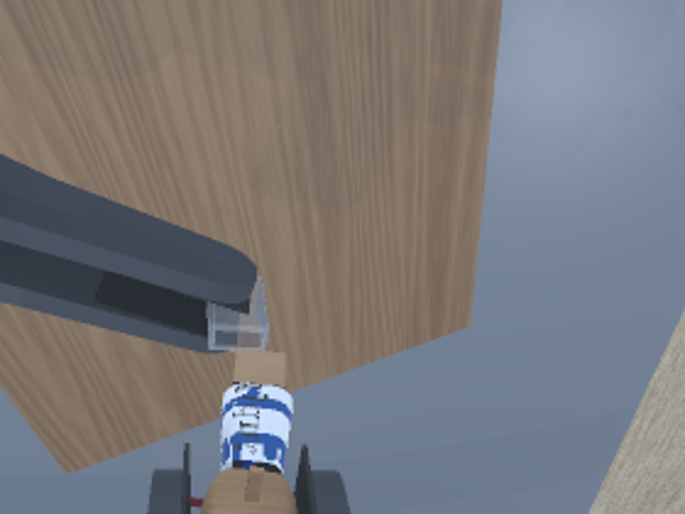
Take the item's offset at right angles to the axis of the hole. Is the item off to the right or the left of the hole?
It's off to the right.
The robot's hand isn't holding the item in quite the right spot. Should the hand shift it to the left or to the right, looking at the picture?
It should shift it to the left.
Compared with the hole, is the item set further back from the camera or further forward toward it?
Further forward
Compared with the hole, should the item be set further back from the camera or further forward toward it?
Further back
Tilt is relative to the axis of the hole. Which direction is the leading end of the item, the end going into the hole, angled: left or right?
right
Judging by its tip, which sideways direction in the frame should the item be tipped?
Left
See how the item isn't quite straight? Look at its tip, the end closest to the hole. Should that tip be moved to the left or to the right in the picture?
Left
